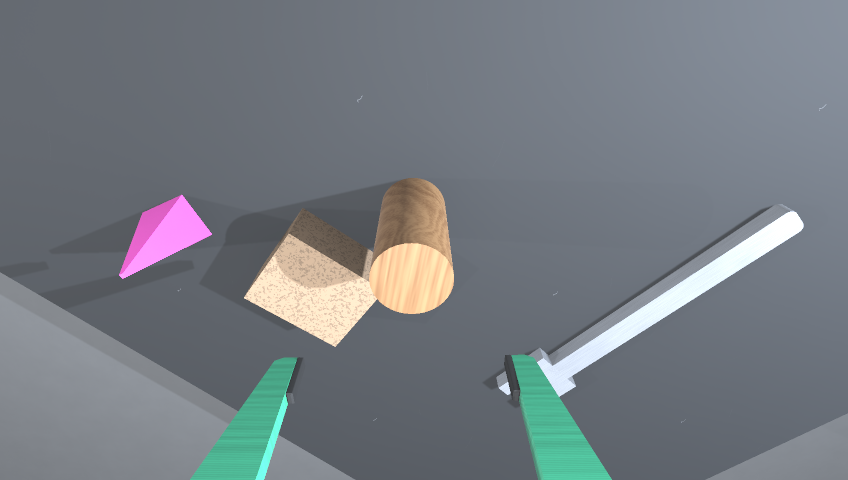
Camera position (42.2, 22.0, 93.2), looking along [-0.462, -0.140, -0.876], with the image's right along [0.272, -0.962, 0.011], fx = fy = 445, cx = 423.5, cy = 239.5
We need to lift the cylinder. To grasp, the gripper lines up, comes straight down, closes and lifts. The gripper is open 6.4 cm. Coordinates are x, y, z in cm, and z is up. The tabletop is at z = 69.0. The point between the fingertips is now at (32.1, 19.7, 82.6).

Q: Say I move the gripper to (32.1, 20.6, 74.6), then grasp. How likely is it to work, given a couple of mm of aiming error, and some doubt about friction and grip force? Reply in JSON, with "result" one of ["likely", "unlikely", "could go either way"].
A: {"result": "could go either way"}

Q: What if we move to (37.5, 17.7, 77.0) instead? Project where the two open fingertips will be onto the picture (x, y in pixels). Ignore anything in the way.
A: (410, 165) and (578, 164)

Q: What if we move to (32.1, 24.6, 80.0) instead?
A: (183, 283) and (363, 281)
